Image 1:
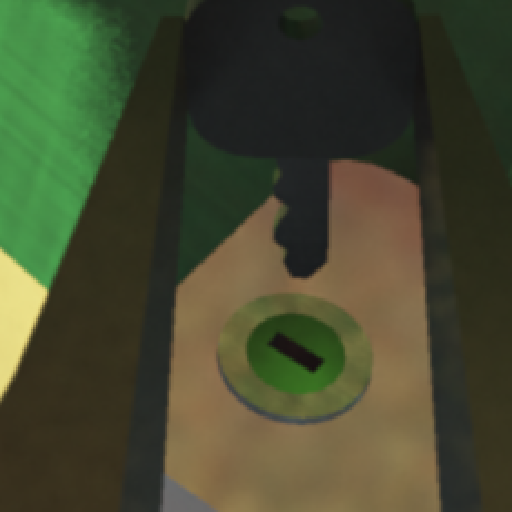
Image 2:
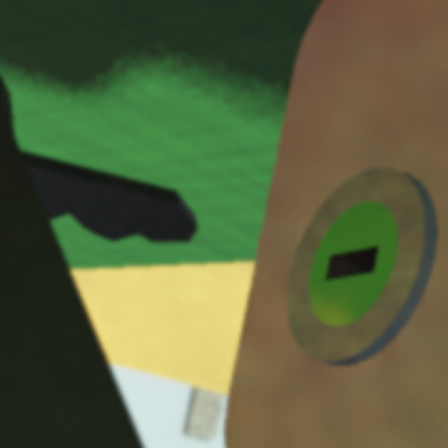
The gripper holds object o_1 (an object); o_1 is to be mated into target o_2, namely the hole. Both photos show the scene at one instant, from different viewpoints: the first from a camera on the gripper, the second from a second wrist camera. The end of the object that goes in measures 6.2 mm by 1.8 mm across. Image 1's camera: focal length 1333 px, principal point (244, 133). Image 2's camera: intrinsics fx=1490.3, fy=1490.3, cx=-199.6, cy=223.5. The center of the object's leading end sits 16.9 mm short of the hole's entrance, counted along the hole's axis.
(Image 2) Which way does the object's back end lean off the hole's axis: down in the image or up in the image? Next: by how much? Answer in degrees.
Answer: Down, 6°
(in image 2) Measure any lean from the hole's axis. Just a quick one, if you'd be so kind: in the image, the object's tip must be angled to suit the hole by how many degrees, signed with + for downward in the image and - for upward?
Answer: +6°
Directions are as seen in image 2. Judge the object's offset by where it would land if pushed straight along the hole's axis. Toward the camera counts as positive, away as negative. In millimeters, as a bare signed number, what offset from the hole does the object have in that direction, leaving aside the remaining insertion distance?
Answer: 0.7
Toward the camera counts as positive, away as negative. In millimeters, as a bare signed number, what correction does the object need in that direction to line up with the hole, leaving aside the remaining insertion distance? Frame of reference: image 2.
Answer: -0.7
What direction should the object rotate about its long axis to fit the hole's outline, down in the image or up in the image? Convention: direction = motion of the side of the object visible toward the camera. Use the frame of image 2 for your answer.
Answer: Down
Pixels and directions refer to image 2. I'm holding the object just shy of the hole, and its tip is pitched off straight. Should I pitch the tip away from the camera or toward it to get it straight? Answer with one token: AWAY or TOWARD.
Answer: AWAY
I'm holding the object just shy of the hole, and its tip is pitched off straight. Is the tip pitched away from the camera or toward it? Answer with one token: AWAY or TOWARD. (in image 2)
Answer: TOWARD
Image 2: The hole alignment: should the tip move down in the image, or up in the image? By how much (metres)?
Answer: Up, 0.0021 m
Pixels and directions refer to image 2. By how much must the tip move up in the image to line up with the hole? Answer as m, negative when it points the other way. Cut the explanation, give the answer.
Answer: 0.0021
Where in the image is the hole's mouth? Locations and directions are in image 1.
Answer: (295, 352)
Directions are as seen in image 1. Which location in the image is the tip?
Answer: (300, 272)
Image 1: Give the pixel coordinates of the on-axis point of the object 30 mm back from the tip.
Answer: (300, 72)
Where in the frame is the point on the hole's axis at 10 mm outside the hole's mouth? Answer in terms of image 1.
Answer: (305, 300)
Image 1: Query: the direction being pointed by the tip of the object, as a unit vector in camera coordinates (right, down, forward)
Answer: [0.03, 0.72, 0.70]
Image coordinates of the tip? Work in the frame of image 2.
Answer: (191, 228)
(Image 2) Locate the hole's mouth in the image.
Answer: (351, 263)
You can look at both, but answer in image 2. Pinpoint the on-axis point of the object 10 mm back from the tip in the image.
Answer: (89, 202)
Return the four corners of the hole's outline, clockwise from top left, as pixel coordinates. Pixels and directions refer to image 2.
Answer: (330, 255), (379, 245), (374, 272), (325, 281)
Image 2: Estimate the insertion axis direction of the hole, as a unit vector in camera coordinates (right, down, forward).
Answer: [0.92, 0.32, 0.25]
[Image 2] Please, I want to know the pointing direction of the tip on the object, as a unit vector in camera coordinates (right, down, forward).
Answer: [0.96, 0.23, 0.19]
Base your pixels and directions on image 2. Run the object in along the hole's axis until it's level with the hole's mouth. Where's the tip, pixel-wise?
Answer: (347, 286)
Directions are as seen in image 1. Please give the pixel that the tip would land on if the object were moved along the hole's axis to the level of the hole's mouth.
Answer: (284, 363)
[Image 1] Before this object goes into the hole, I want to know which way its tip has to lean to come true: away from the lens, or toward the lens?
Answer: Toward the lens
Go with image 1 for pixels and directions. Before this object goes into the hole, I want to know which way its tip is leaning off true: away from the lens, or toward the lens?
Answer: Away from the lens
